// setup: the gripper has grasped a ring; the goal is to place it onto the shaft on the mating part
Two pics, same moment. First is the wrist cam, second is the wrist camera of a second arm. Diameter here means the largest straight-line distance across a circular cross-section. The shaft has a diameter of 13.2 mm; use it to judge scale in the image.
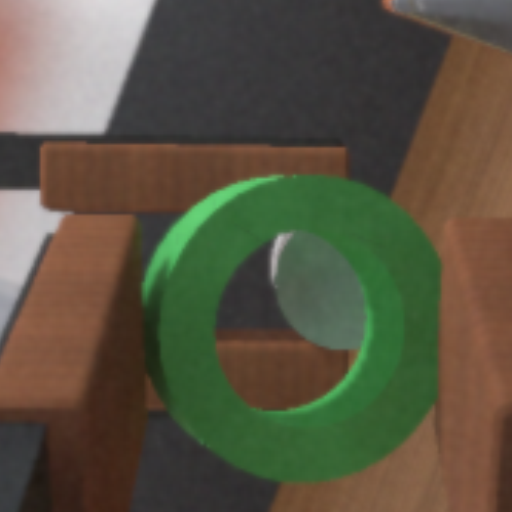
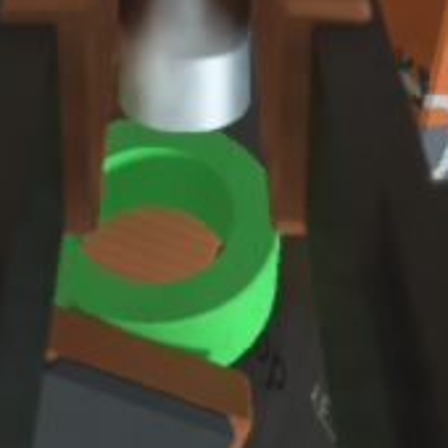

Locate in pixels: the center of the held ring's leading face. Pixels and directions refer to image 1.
(279, 319)

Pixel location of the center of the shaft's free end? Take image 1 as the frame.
(344, 280)

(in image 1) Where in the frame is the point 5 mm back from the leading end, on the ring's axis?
(296, 324)

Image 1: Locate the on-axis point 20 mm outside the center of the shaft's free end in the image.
(348, 289)

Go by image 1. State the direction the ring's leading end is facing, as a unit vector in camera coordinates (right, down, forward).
[-0.29, 0.01, 0.96]

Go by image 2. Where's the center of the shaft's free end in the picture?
(184, 100)

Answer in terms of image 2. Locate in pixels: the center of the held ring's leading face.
(152, 210)

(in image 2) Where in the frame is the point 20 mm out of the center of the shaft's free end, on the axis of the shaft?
(184, 273)

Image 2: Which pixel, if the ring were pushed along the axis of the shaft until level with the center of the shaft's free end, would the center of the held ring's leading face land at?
(152, 128)

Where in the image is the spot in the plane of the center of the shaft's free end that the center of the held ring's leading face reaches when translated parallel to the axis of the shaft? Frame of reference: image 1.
(282, 313)

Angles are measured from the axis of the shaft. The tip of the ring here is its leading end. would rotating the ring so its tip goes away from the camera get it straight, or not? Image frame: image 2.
yes

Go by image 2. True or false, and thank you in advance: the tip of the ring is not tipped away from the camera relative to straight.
True

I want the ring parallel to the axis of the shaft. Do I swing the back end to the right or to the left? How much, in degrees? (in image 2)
right, 0.8°

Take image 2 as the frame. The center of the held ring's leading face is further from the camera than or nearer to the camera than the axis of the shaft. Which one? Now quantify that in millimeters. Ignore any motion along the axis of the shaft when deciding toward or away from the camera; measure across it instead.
nearer, 5.8 mm

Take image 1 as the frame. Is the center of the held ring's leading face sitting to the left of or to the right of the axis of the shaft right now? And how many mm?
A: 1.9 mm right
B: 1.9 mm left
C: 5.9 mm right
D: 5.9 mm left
D

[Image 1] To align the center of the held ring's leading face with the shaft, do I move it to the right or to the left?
right
